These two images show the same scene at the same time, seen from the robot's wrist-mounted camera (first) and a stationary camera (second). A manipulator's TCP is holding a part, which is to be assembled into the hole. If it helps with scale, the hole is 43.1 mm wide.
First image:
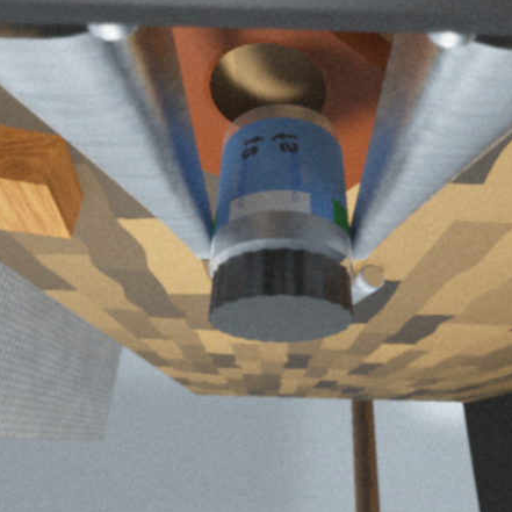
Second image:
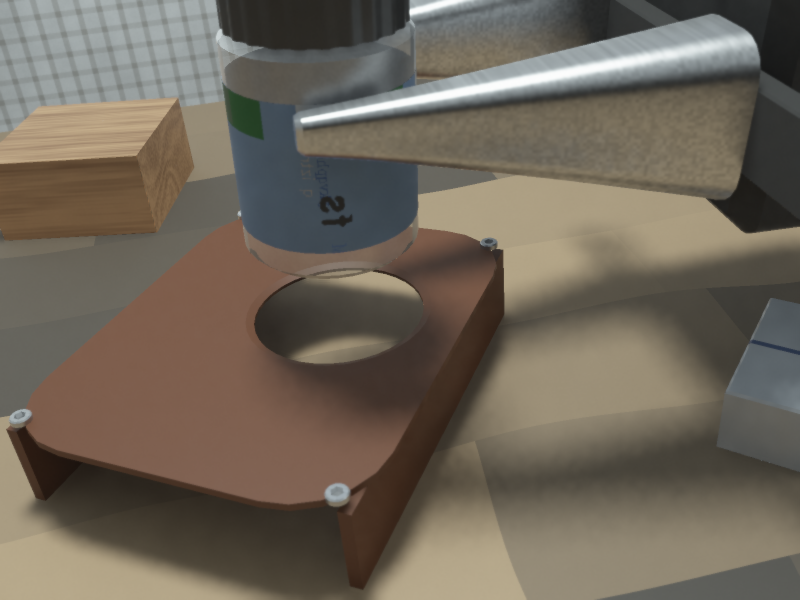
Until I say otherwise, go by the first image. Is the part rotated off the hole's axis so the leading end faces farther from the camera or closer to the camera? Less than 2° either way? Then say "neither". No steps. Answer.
farther
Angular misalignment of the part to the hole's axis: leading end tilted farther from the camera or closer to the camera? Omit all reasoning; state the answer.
farther
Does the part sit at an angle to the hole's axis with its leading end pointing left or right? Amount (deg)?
left, 1°
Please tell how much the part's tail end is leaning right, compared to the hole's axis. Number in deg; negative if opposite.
+1
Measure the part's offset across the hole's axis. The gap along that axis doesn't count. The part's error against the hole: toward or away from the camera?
Toward
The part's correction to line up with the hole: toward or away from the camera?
Away
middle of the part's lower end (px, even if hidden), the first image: (283, 146)
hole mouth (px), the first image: (268, 96)
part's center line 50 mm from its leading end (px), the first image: (281, 280)
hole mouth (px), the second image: (338, 308)
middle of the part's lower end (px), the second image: (332, 237)
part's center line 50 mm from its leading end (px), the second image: (315, 20)
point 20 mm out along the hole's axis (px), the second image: (328, 240)
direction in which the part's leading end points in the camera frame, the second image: [0.02, 0.83, 0.56]
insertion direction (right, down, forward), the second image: [0.08, 0.84, 0.54]
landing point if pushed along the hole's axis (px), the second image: (344, 321)
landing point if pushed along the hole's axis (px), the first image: (285, 96)
